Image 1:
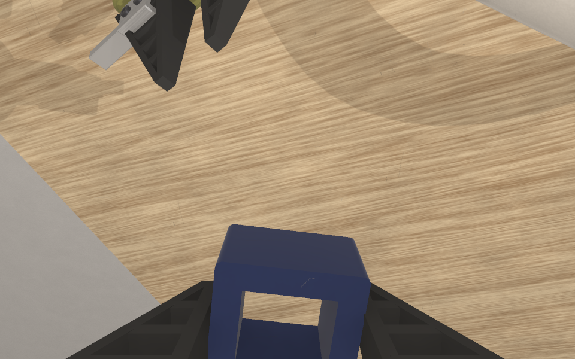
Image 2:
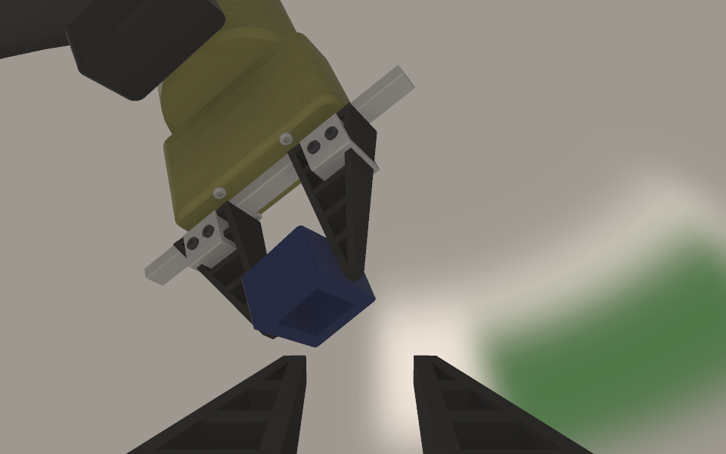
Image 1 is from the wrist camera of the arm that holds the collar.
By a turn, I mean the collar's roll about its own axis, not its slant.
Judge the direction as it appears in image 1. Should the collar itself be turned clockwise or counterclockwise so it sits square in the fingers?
Counterclockwise
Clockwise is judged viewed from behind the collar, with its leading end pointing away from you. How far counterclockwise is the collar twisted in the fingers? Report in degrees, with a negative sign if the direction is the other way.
-7
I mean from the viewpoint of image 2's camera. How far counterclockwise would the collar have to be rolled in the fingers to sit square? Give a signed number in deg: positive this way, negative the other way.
-7
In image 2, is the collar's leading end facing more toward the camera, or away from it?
Toward
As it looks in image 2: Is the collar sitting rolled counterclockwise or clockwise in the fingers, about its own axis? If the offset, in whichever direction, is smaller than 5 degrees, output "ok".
Counterclockwise
